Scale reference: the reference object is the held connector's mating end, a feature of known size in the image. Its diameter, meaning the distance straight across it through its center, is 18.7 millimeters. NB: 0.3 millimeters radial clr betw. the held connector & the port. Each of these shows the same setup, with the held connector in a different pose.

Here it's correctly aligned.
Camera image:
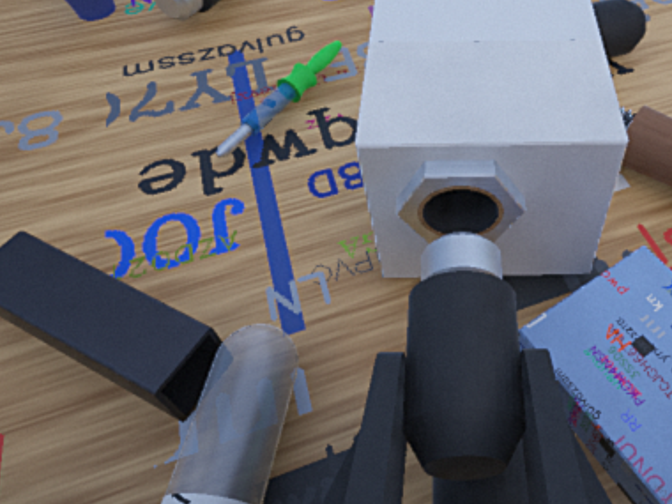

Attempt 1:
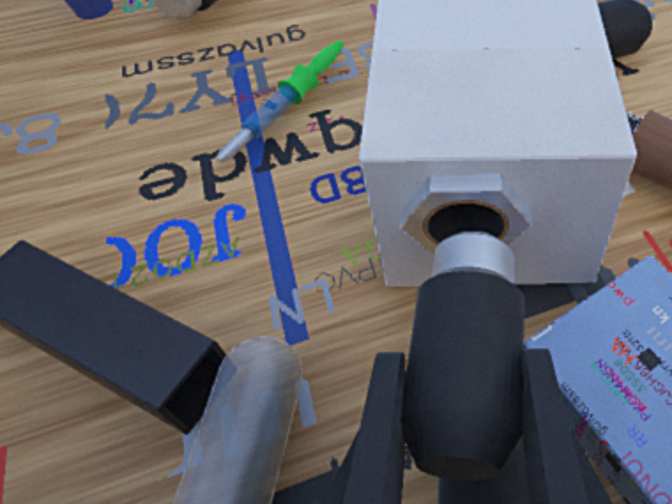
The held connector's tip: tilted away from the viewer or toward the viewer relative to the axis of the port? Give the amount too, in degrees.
0°
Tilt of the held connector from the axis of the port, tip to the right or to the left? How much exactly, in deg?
5° right
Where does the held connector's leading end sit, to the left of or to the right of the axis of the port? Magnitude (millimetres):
2 mm right
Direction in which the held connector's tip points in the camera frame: [0.06, -0.78, 0.63]
